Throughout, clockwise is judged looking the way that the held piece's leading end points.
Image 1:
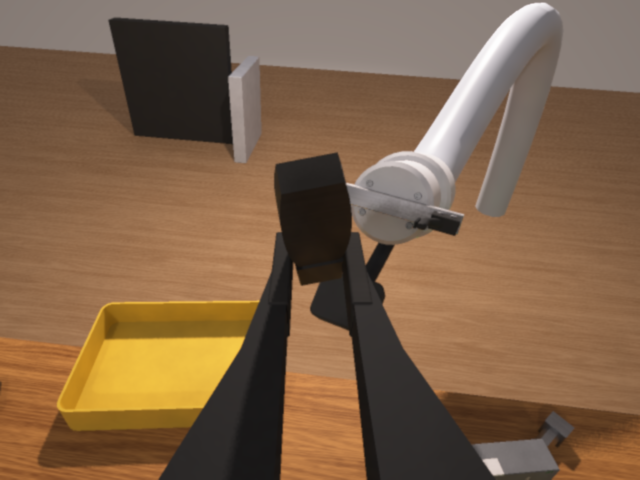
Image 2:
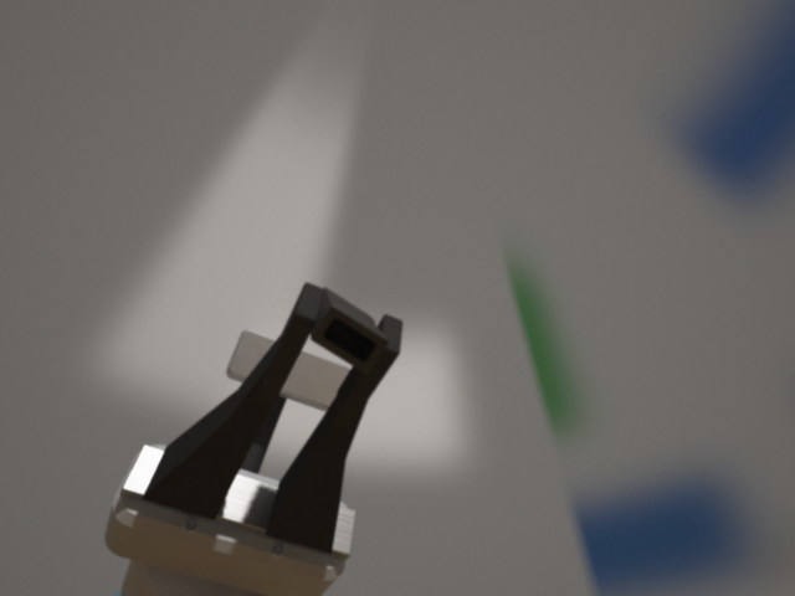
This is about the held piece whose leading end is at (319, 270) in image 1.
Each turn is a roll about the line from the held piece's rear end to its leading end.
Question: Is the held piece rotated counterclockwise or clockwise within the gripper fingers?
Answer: Counterclockwise
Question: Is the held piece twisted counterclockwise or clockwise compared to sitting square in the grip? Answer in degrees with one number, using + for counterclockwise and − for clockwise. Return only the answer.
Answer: 11
